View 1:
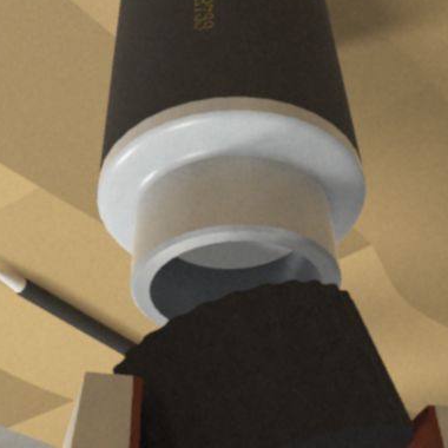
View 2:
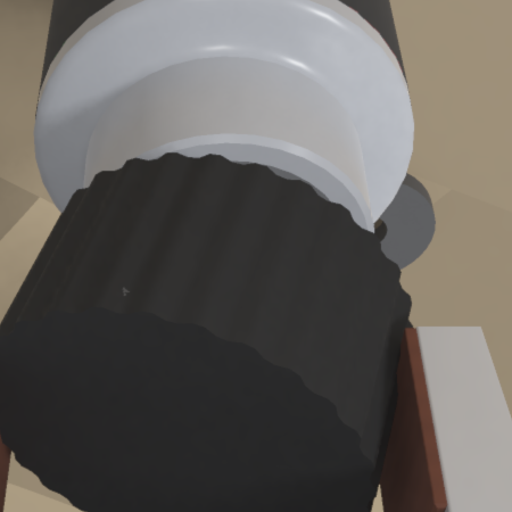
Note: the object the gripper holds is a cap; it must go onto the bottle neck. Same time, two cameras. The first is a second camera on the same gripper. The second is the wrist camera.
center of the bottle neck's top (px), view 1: (236, 291)
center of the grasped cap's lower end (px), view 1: (235, 352)
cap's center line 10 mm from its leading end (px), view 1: (256, 414)
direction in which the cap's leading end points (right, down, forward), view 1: [-0.31, -0.70, 0.65]
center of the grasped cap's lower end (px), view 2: (227, 298)
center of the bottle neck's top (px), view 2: (226, 254)
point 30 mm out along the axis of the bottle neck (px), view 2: (231, 469)
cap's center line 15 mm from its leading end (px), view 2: (187, 403)
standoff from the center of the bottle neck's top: 0.93 cm
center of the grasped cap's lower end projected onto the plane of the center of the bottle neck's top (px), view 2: (225, 239)
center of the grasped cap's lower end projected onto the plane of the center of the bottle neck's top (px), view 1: (232, 299)
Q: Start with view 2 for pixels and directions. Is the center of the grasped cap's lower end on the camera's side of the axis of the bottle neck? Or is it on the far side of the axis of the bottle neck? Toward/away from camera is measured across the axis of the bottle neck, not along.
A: camera's side
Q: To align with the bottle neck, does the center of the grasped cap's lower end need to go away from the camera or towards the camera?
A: away
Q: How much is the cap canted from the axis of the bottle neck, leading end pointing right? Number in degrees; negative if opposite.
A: 17
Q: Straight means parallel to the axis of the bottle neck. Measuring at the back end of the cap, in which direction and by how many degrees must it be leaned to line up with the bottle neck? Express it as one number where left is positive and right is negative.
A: -17°
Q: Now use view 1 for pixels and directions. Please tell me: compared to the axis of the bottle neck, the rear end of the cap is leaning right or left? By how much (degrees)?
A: right, 16°
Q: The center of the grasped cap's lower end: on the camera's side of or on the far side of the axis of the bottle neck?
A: far side
